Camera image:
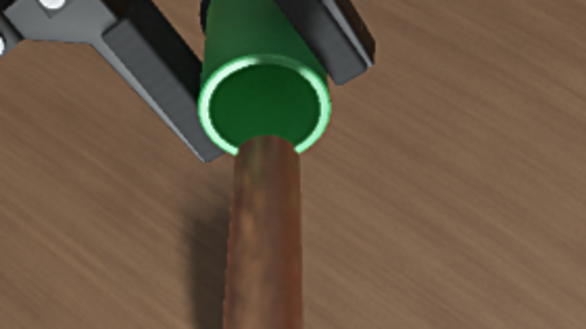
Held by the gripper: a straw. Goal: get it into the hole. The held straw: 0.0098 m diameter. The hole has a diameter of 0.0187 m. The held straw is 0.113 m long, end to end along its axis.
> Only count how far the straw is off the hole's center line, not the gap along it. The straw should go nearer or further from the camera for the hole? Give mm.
Further, 2.4 mm.

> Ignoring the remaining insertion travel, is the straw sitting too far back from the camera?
No.

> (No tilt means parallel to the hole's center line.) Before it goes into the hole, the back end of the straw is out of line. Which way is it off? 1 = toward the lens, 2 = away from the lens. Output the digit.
1

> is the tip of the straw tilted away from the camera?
yes
